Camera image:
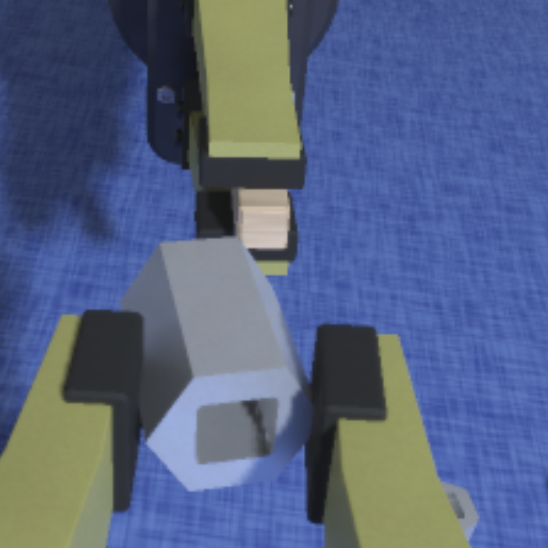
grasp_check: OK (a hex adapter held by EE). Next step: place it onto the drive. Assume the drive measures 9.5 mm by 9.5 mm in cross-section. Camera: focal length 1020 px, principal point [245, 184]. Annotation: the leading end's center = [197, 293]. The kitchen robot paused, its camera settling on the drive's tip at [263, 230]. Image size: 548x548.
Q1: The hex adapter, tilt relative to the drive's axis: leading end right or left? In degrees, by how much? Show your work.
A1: Leading end at [197, 293]
20 mm back along its center line: [225, 391]
If it were straight, that would be at [200, 393]
The difference has a component of 24.7 px right
At about 7.99 px/mm, that's 24.7 / 7.99 = 3.1 mm
Its rear end leans asin(3.1 / 20) = 9° that way, so its leading end points left
Final answer: left, 9°

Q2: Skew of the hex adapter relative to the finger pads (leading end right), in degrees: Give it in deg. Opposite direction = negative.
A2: -14

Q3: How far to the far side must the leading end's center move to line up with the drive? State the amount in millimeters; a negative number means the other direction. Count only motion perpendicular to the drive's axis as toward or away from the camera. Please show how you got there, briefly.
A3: Leading end at [197, 293], drive at [263, 230]
Gap along the axis ≈ 39.6 mm
Pushed straight on, it lands at [192, 150]
Its miss has a component of 85.6 px to the near side
Scale that way ≈ 4.68 px/mm
Offset = 85.6 / 4.68 = 18.3 mm
Final answer: 18.3
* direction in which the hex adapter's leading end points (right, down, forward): [-0.21, -0.53, 0.82]
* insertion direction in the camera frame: [-0.06, -0.54, 0.84]
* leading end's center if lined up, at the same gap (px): [282, 380]
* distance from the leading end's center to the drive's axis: 21.5 mm
